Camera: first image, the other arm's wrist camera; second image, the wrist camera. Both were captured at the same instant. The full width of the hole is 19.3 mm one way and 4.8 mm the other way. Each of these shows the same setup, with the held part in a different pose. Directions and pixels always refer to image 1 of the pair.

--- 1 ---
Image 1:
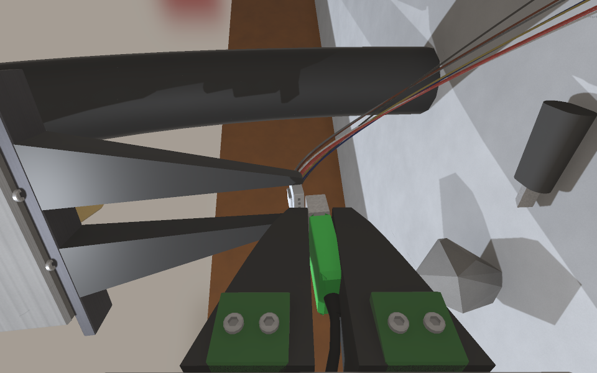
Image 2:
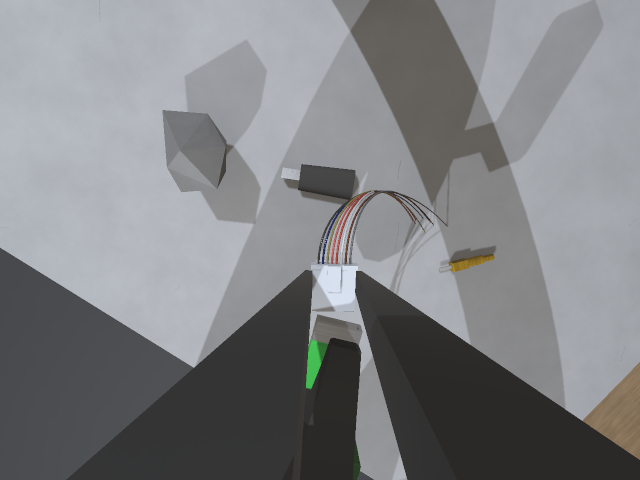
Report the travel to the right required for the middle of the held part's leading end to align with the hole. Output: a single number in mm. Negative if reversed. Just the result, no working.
6.0
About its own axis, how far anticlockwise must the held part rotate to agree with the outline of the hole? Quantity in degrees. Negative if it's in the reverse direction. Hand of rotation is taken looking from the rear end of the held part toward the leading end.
0
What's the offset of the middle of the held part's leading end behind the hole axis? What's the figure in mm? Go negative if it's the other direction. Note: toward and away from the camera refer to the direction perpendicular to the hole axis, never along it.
5.0
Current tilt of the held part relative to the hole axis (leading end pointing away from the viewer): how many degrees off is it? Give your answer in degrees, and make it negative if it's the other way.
-13
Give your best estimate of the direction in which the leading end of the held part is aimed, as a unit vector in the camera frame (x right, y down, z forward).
[0.11, 0.41, -0.90]
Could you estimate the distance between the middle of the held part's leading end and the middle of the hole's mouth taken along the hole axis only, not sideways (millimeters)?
8.1 mm

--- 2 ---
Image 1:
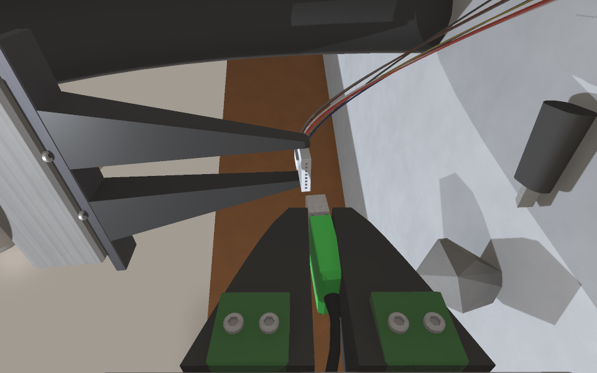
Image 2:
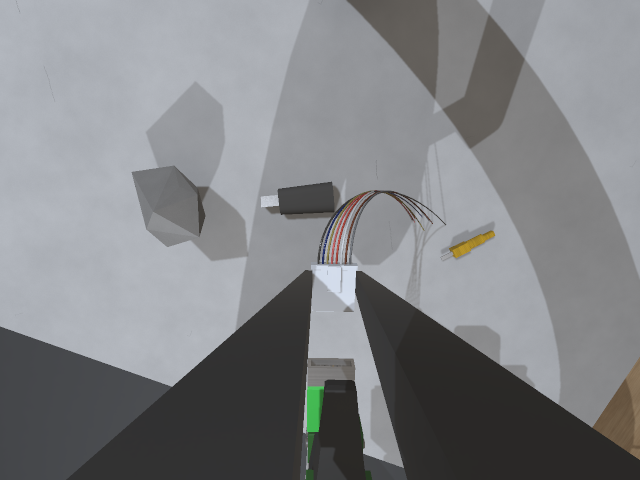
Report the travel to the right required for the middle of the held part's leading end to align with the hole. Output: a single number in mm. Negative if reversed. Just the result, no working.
0.0
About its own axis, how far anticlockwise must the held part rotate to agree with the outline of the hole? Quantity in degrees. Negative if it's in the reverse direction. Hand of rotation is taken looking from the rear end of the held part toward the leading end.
0
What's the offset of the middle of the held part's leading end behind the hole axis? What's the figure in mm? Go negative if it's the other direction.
0.0
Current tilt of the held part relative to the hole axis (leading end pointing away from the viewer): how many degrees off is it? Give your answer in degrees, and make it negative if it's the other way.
0
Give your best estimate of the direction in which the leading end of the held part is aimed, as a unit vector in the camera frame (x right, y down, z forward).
[0.10, 0.61, -0.78]
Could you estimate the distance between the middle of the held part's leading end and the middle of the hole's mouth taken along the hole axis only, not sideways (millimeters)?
27.3 mm

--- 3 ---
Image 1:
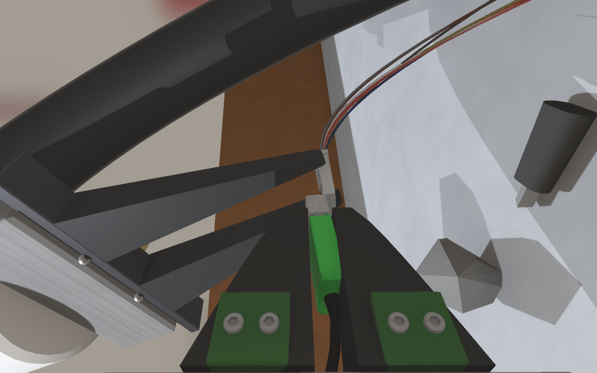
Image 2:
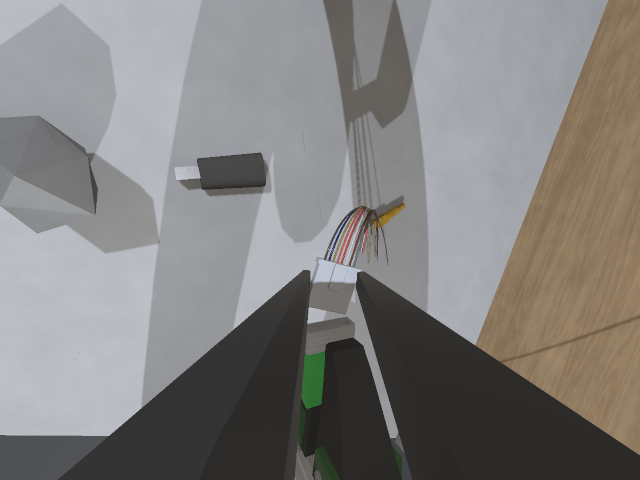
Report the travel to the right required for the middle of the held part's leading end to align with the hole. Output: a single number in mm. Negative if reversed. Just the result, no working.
-7.2
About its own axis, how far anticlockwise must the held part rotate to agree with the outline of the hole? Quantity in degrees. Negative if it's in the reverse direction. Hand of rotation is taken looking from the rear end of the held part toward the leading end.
8
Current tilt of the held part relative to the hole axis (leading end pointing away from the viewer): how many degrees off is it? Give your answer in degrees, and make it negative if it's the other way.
17
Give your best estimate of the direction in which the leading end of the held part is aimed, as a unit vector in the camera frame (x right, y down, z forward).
[0.09, 0.82, -0.56]
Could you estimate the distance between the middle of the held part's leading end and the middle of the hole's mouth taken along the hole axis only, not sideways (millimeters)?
3.8 mm

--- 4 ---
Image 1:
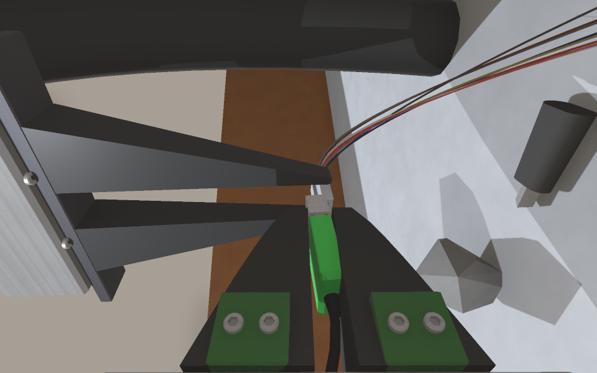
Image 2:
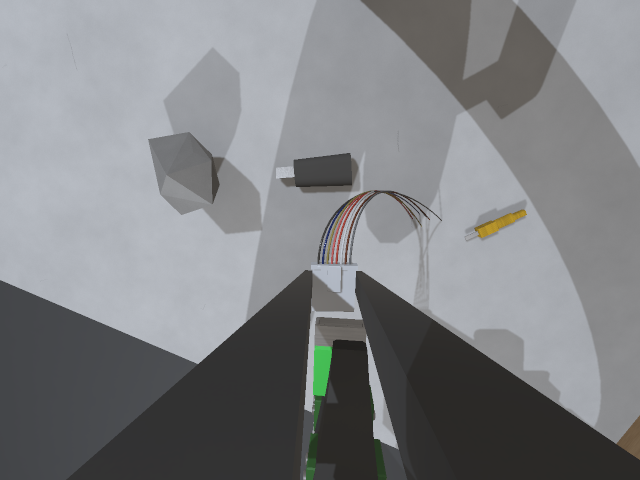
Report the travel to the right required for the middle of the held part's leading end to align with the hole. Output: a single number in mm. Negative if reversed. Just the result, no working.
-4.4
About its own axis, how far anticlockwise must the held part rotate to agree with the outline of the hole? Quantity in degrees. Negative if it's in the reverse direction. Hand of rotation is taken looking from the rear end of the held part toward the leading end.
-4
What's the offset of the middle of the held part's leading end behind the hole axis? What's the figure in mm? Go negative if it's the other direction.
4.8
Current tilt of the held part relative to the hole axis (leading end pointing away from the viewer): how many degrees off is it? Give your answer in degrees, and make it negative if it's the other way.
-1
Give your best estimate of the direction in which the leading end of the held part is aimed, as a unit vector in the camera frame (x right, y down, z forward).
[0.08, 0.60, -0.79]
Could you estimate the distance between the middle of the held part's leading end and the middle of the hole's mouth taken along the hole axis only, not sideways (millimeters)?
3.3 mm

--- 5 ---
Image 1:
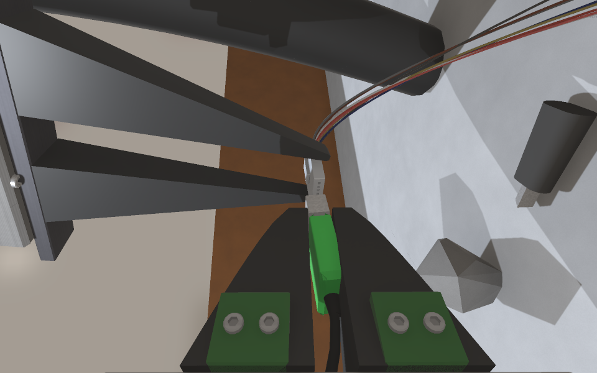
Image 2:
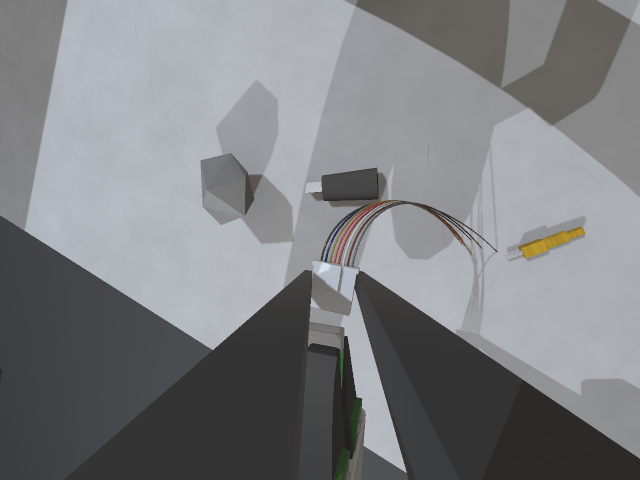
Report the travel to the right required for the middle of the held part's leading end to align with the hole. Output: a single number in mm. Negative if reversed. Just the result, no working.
-3.0
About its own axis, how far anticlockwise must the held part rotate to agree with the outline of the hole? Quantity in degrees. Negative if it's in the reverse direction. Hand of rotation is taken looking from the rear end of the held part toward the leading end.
-3
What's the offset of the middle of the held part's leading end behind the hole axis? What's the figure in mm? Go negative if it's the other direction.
-3.3
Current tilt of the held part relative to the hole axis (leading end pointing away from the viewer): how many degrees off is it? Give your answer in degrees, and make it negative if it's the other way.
6
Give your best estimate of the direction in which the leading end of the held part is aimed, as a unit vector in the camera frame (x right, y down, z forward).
[0.07, 0.70, -0.71]
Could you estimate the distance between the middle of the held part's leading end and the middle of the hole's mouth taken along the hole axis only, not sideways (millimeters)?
8.3 mm

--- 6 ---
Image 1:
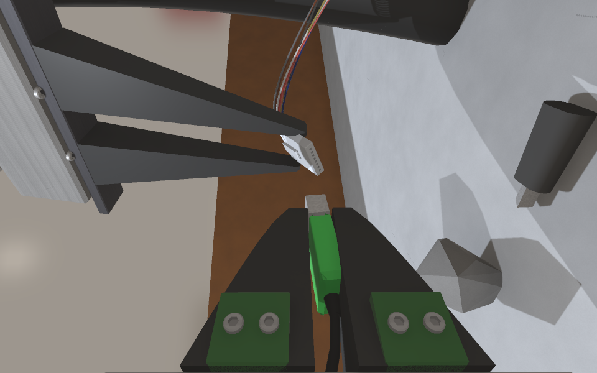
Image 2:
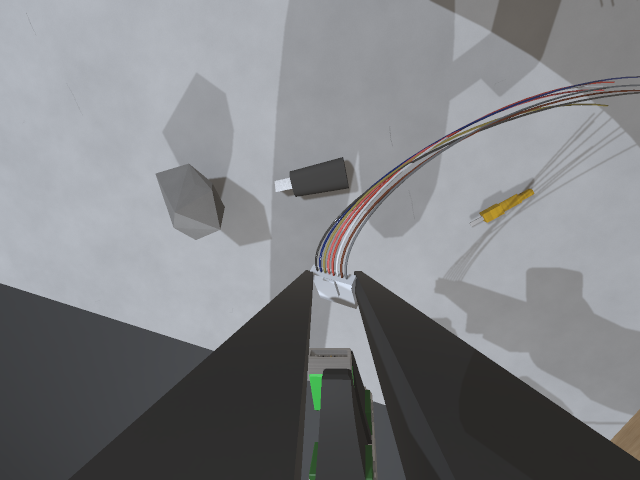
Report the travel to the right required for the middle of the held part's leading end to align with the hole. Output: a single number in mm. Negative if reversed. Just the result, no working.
-5.9
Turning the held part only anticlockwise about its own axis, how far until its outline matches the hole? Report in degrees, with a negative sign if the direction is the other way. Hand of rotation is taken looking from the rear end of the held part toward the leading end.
23
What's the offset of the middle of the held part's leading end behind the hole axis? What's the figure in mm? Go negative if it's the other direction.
-6.9
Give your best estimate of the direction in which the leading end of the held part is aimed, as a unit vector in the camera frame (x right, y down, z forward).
[0.56, 0.46, -0.68]
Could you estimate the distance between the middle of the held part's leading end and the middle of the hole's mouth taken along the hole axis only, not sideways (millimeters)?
28.8 mm
